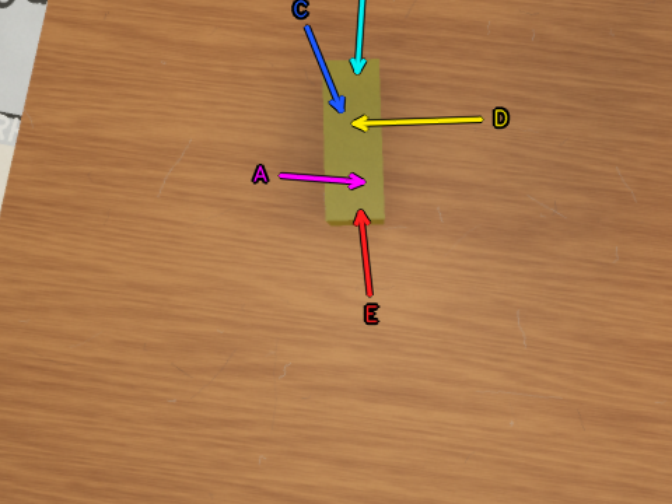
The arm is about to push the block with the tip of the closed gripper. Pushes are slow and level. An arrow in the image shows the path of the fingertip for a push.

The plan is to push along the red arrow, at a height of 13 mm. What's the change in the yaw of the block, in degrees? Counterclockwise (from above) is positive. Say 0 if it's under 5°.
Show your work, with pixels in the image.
The push goes from (369, 294) to (360, 212).
In the image, it goes mostly up.
The center of mass is at (354, 144).
The push's line passes through the center of mass.
Pushing up, through the center of mass, slides it with almost no turn.
Answer: 0
